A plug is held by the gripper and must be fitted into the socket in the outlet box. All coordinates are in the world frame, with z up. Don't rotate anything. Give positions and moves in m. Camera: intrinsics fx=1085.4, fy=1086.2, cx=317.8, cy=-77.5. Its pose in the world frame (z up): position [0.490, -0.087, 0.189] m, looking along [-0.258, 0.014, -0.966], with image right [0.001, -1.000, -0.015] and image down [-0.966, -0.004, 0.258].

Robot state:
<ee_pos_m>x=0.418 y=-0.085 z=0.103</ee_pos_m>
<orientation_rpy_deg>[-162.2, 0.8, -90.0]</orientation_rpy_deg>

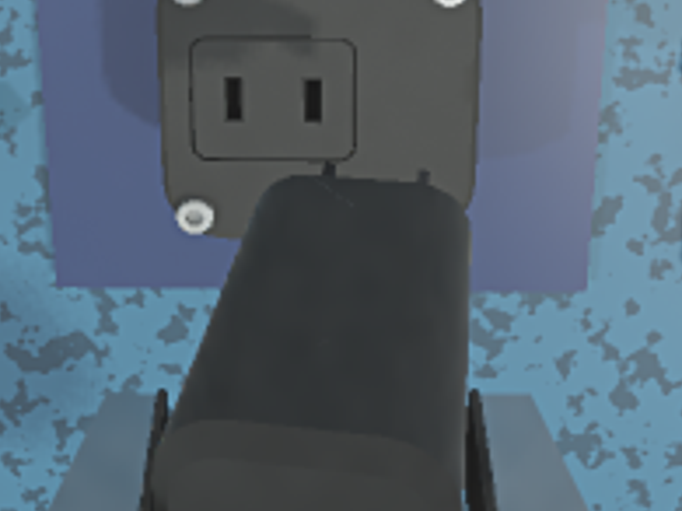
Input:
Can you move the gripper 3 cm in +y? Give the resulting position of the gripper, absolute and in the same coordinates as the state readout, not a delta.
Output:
x=0.418 y=-0.055 z=0.103
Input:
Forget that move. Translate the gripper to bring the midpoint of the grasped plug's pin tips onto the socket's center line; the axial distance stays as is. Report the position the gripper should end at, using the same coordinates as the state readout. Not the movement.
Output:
x=0.419 y=-0.069 z=0.103
